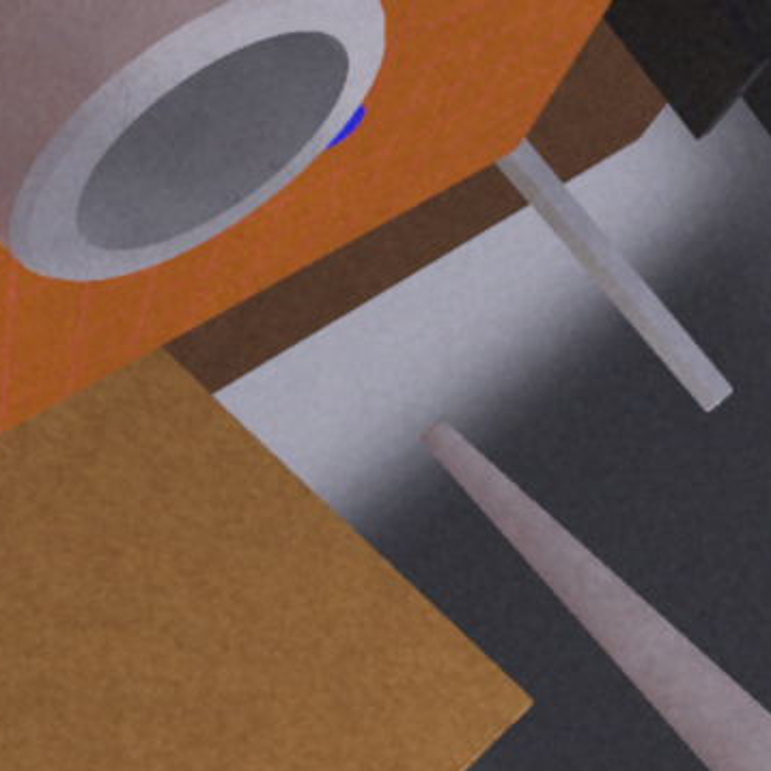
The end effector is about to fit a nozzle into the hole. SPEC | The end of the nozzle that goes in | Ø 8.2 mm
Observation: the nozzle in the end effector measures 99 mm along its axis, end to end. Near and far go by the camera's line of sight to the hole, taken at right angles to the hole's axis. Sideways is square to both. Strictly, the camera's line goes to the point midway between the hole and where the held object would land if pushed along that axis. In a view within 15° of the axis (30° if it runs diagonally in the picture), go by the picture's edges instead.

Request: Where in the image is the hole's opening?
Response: (220, 145)
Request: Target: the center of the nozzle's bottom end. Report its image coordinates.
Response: (431, 428)
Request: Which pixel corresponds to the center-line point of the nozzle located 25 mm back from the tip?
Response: (724, 726)
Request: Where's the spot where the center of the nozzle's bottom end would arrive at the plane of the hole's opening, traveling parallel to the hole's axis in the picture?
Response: (233, 225)
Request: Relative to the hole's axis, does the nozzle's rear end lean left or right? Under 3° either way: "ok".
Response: ok
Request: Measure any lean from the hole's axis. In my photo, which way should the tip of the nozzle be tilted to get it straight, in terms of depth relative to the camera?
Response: Away from the camera
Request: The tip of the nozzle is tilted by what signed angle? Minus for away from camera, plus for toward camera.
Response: +8.6°
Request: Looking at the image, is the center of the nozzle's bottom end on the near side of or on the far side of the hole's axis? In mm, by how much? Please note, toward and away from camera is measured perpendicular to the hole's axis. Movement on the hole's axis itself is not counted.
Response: Far side, 9.1 mm
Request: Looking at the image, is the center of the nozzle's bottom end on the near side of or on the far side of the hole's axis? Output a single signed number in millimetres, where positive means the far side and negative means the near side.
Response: 9.1
